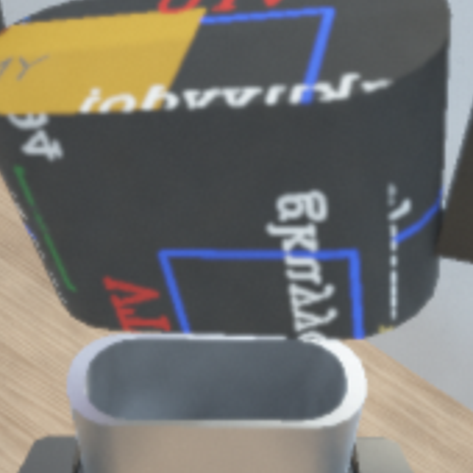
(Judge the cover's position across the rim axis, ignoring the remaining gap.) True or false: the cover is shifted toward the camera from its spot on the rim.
False

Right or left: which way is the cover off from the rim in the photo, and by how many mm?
Right, 2.2 mm

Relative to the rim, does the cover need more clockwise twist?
No.

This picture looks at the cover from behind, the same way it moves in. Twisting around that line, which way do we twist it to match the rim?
Counterclockwise.

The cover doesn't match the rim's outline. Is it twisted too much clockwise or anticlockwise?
clockwise

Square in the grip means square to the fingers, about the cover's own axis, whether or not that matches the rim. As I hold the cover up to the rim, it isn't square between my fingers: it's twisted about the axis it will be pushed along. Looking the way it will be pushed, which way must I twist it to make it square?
Clockwise

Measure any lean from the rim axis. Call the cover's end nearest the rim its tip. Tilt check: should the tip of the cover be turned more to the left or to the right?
left
